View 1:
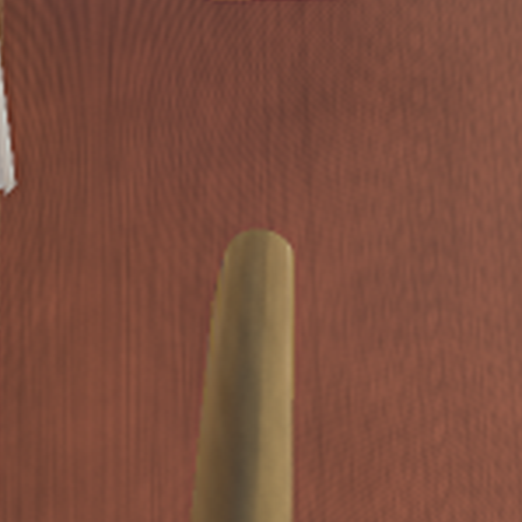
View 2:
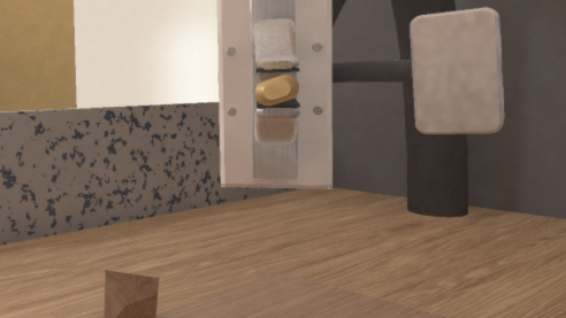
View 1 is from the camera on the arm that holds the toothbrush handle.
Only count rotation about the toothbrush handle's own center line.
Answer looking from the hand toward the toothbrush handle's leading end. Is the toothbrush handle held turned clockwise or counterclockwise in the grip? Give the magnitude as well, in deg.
clockwise, 17°

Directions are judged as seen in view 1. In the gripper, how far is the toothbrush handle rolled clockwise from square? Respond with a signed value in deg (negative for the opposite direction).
17

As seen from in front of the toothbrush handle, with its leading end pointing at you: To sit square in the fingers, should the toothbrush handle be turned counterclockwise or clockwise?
clockwise

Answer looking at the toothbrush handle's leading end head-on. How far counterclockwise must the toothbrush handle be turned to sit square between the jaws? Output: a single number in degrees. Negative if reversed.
-17
